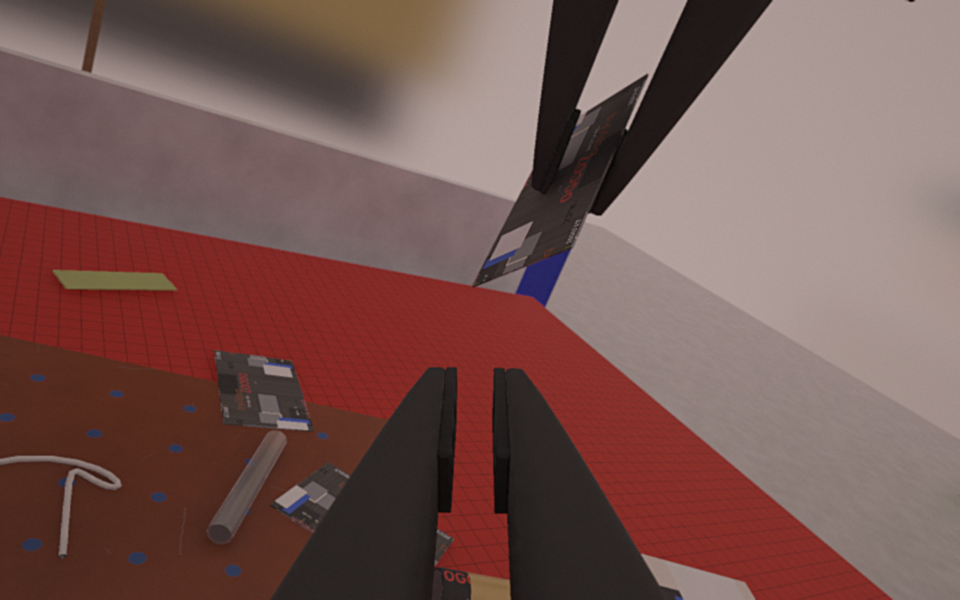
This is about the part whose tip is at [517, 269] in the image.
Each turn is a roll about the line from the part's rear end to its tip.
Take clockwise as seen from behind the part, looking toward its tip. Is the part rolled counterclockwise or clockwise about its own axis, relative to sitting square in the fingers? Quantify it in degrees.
Counterclockwise, 30.1°
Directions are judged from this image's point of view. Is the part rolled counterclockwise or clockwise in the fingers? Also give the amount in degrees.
Clockwise, 30.1°
